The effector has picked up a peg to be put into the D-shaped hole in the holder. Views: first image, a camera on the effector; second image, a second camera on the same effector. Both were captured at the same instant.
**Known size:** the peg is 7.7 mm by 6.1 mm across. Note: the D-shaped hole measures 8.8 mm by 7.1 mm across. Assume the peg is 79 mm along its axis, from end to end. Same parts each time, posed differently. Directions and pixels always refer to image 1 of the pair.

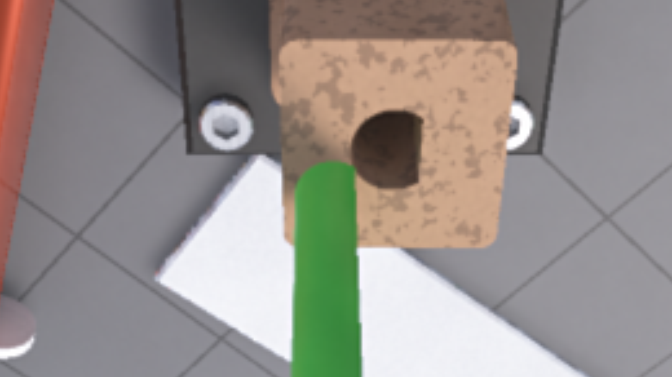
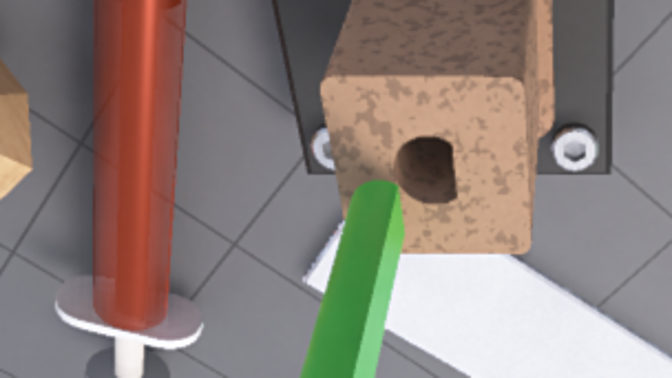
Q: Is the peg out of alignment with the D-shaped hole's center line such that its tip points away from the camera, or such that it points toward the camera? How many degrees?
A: 0.0°

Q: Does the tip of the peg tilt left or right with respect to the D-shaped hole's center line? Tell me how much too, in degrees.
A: 0.0°

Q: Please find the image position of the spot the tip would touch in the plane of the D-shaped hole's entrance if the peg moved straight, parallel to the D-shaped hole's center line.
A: (332, 189)

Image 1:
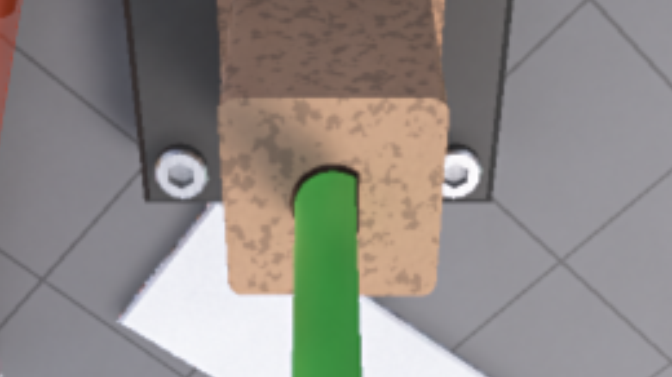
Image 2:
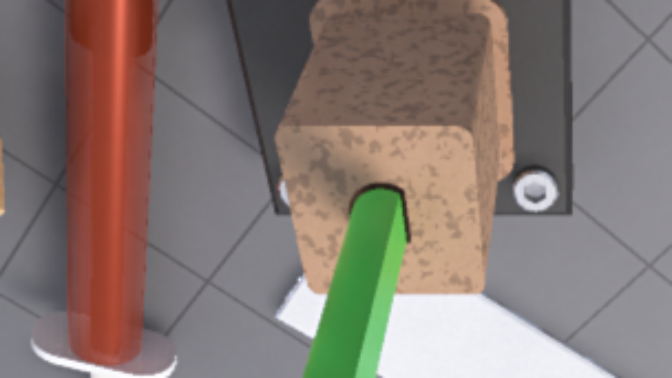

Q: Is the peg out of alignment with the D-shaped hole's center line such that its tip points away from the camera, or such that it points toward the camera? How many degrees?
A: 0.0°

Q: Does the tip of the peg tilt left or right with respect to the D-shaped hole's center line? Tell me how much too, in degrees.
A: 0.0°

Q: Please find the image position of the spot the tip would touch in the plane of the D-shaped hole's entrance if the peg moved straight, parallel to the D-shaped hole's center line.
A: (332, 203)

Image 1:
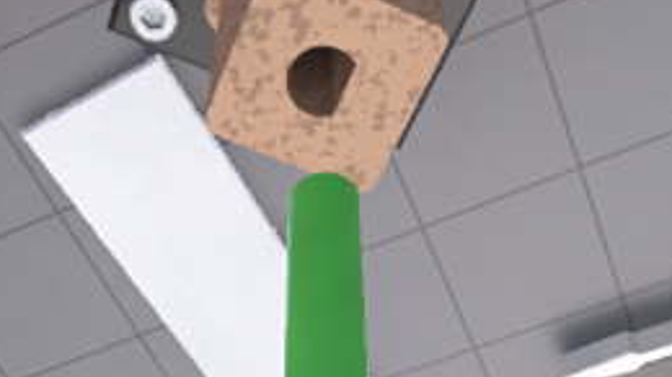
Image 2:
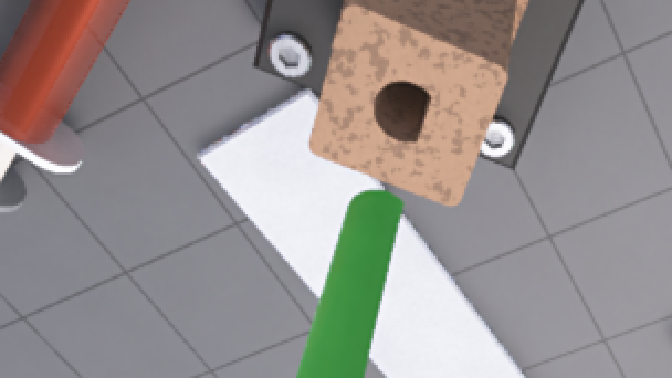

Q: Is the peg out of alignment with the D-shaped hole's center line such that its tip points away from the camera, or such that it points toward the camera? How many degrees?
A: 0.0°

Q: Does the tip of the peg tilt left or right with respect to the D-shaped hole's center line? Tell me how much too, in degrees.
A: left, 0.2°

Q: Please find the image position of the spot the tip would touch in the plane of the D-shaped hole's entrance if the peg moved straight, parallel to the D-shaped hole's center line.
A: (324, 82)

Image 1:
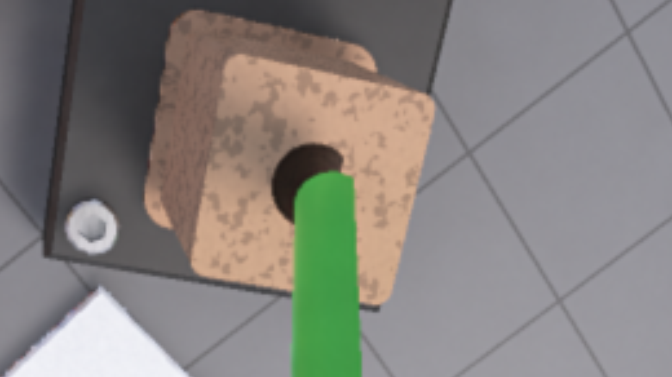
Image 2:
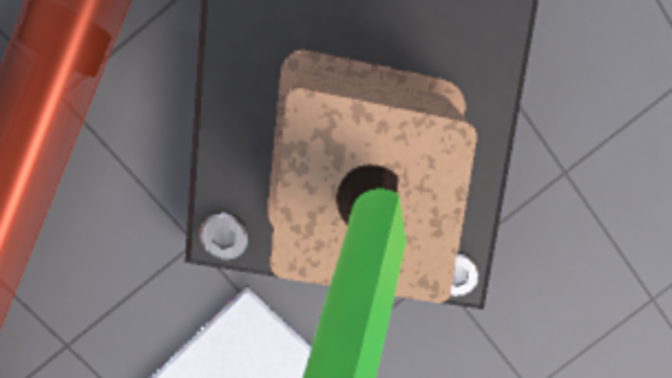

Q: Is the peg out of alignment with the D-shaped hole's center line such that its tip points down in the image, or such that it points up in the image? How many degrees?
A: up, 18.6°

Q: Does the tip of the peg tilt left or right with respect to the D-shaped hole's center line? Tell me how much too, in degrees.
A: right, 11.2°

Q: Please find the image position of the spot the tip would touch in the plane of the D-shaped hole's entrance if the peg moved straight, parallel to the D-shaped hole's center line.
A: (323, 196)

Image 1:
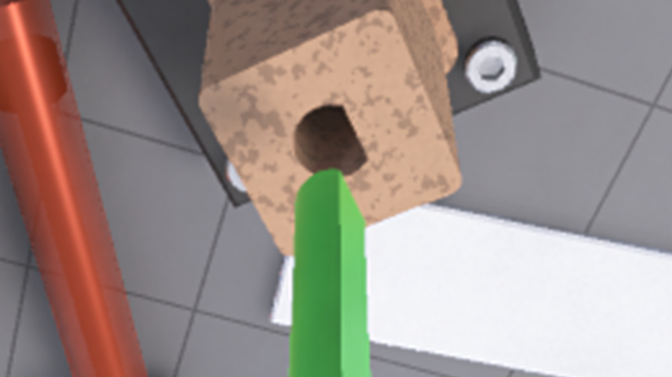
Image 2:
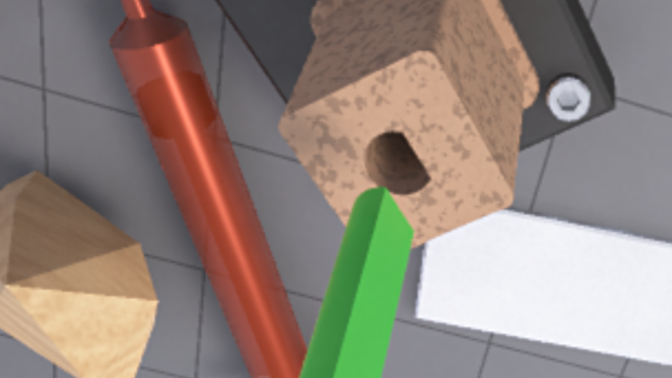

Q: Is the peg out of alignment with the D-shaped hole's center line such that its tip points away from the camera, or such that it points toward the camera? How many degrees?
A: toward, 0.2°

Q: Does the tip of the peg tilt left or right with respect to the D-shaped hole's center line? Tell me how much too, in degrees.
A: right, 0.3°

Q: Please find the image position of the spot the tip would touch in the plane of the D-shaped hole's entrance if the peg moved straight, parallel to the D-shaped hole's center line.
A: (332, 143)
